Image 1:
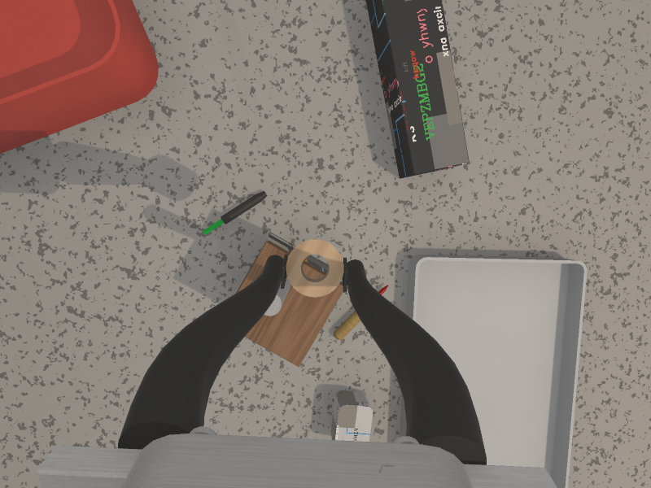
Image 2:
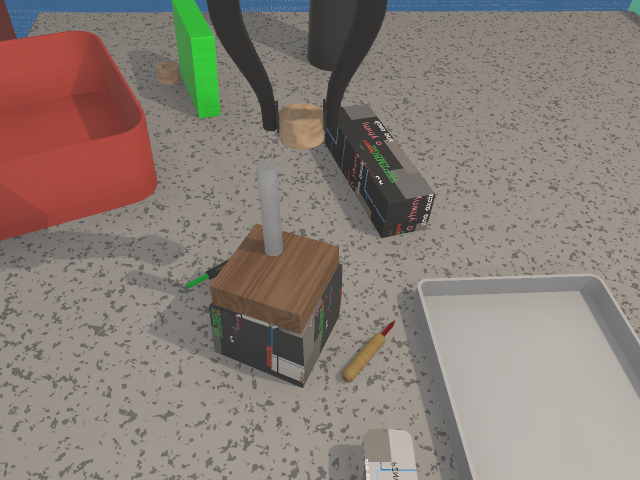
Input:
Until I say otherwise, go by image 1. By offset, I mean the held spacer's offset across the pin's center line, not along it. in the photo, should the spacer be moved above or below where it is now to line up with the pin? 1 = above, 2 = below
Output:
2
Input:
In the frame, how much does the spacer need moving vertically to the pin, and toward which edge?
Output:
18.2 mm, toward the bottom edge
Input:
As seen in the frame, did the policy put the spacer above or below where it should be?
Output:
Above
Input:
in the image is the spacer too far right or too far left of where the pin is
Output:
too far right
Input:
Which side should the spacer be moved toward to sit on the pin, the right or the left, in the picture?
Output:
left
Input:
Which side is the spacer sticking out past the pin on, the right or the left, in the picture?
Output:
right
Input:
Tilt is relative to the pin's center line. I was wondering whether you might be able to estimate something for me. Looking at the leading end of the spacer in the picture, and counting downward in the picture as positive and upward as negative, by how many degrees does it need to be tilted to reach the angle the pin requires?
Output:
-3°
